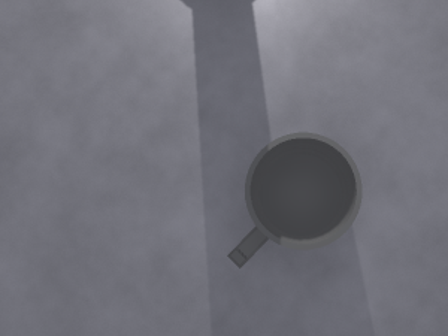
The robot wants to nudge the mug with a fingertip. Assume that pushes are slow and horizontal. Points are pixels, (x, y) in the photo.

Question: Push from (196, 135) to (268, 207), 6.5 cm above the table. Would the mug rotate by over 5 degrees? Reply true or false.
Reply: true
